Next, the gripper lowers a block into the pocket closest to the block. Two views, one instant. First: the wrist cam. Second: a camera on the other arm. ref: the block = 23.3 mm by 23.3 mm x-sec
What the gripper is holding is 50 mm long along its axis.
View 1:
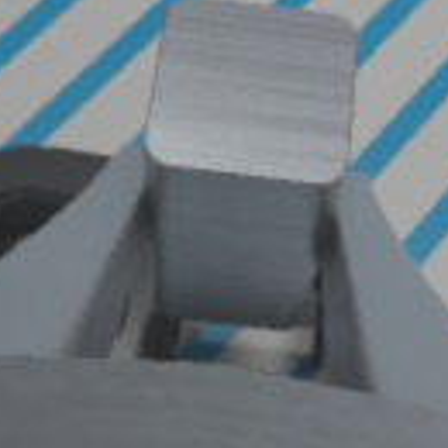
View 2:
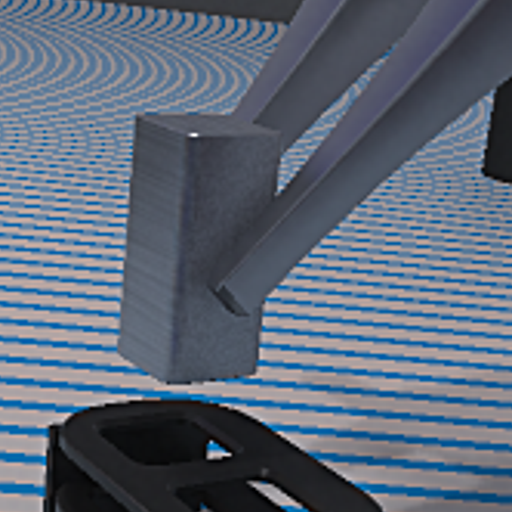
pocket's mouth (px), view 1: [253, 297]
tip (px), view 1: [233, 254]
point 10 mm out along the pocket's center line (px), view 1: [257, 275]
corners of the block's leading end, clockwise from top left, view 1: [168, 177], [315, 195], [301, 334], [147, 315]
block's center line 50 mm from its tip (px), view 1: [254, 87]
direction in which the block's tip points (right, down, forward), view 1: [-0.08, 0.42, 0.90]
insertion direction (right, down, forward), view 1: [-0.08, 0.42, 0.90]
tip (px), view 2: [186, 362]
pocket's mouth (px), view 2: [167, 437]
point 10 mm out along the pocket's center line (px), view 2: [171, 393]
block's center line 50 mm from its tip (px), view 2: [208, 125]
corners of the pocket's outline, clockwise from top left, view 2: [92, 423], [188, 411], [243, 451], [144, 465]
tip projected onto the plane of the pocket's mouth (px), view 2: [178, 444]
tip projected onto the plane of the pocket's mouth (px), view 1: [228, 296]
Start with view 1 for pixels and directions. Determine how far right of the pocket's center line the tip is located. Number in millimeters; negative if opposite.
-4
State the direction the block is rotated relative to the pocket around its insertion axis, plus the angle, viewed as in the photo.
counterclockwise, 3°
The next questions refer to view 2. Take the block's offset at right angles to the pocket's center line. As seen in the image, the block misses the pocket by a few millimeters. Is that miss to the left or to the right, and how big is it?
To the right, 3 mm
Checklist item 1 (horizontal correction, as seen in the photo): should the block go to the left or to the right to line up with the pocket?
Left
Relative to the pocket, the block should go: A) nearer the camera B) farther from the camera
B
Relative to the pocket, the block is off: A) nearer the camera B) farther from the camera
A
